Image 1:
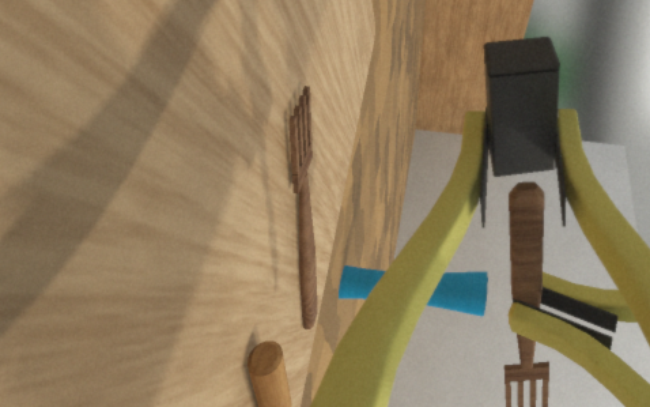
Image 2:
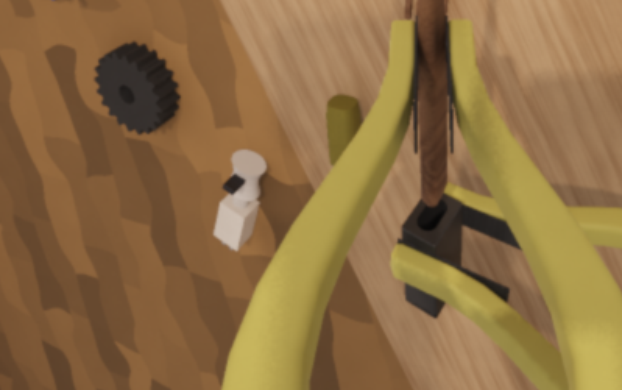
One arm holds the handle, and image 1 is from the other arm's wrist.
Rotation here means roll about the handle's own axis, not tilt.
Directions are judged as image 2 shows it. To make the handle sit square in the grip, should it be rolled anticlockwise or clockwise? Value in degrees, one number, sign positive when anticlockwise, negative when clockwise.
27
